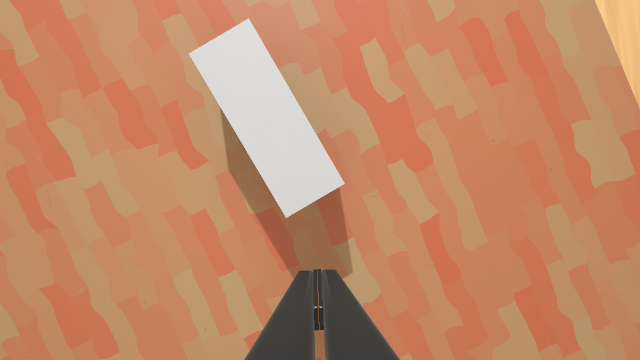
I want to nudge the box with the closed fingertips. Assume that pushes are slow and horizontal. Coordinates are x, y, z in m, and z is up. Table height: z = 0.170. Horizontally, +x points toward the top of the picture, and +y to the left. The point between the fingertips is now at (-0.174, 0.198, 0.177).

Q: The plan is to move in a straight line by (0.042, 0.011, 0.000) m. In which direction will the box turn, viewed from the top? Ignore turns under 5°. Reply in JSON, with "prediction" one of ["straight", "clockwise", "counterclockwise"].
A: {"prediction": "straight"}
